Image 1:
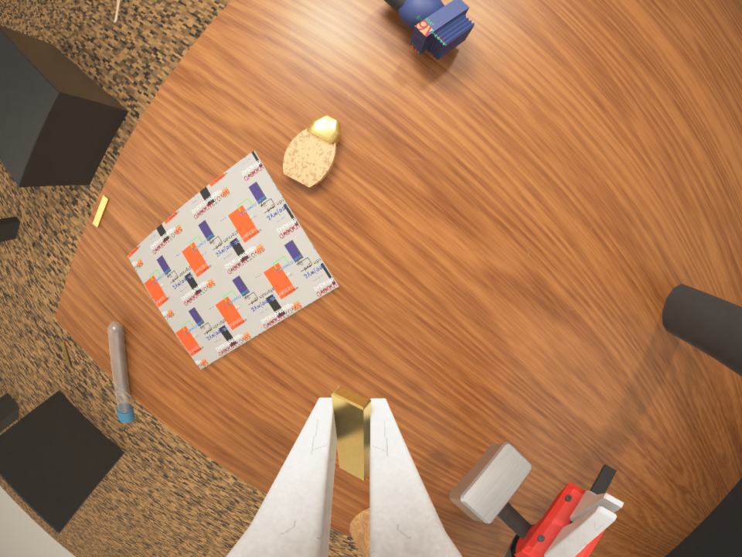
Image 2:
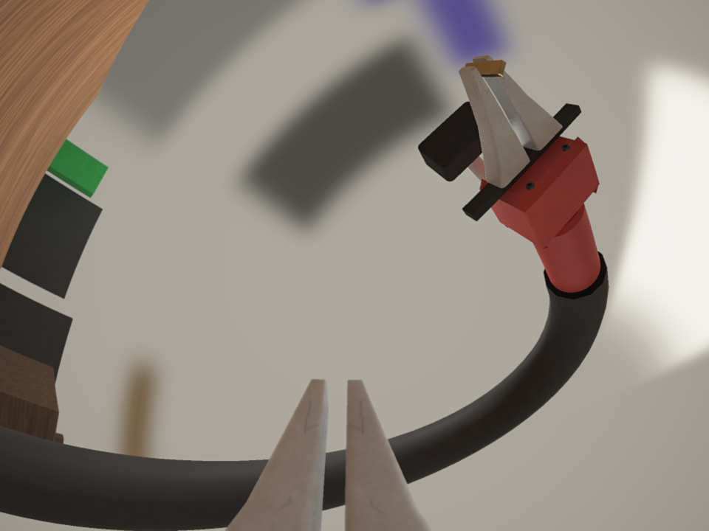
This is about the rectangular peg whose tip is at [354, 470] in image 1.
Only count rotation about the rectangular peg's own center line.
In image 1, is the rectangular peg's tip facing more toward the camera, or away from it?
away
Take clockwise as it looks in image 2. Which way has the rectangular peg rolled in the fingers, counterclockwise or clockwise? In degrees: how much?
31° counterclockwise
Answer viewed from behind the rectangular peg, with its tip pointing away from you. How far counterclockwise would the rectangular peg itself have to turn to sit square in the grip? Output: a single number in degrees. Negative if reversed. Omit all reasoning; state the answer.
31
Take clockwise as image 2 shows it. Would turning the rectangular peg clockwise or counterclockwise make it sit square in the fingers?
clockwise
